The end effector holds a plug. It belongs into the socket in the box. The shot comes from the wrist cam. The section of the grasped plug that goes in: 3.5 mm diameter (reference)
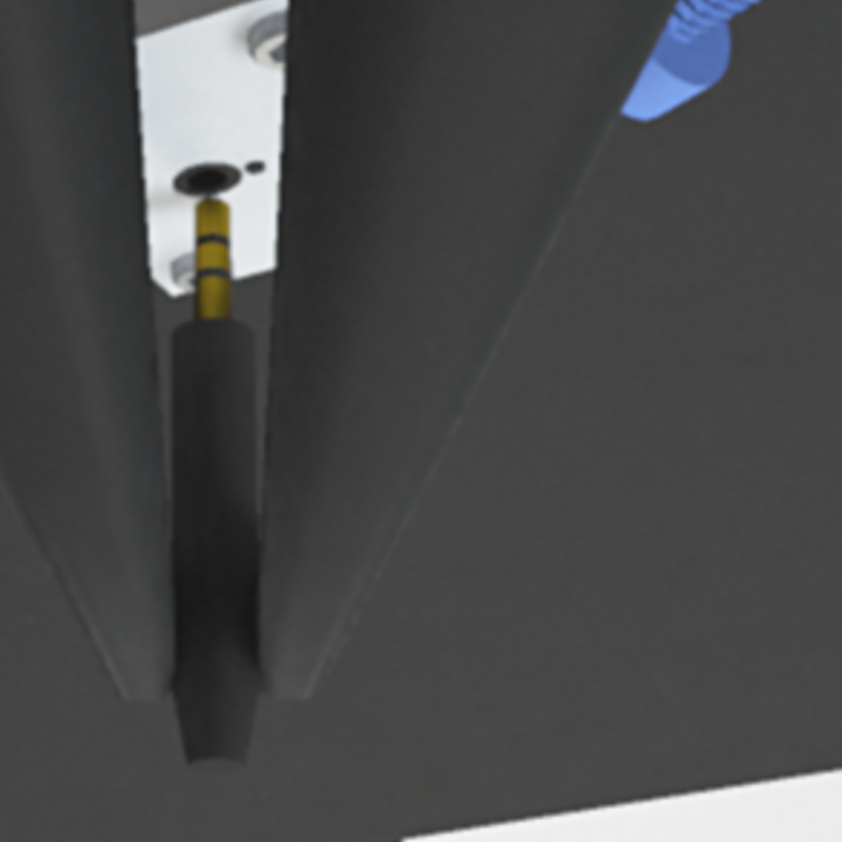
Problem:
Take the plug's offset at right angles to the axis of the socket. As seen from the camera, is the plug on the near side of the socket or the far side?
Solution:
far
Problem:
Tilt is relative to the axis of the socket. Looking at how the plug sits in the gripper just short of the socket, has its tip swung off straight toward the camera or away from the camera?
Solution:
Its tip has swung 4° away from the camera.
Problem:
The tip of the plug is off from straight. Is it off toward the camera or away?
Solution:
away
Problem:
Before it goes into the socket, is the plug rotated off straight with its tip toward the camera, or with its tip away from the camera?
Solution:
It's rotated with its tip away from the camera.
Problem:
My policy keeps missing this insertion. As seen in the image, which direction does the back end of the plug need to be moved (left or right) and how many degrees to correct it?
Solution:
Right, 6 degrees
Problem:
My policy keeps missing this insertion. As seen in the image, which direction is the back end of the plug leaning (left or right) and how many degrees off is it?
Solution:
Left, 6 degrees
